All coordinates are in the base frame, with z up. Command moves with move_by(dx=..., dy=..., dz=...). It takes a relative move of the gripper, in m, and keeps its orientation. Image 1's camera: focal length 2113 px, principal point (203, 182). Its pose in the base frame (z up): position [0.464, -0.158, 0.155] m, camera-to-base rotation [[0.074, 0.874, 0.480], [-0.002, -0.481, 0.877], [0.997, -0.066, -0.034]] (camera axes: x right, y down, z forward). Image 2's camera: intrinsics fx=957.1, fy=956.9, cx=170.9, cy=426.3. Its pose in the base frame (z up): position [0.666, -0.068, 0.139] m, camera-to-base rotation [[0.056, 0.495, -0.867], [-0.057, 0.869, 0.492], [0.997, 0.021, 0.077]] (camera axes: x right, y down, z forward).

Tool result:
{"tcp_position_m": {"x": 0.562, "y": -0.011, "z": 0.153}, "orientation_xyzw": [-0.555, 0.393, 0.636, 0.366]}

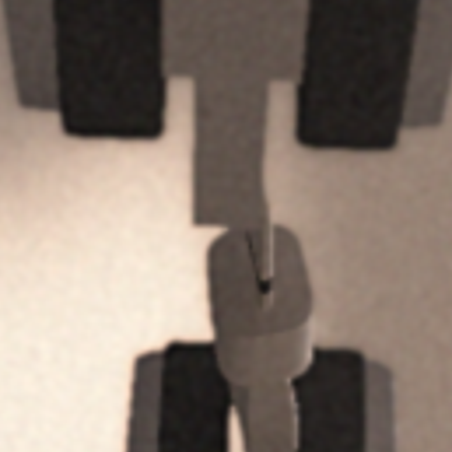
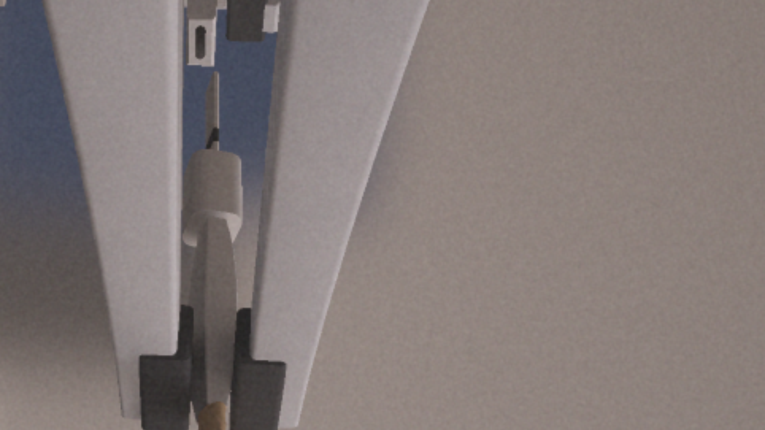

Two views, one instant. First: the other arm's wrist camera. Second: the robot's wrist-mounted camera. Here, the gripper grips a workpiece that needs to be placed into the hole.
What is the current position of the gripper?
{"x": 0.562, "y": -0.011, "z": 0.153}
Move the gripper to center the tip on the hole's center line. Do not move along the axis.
move_by(dx=0.001, dy=-0.003, dz=-0.002)
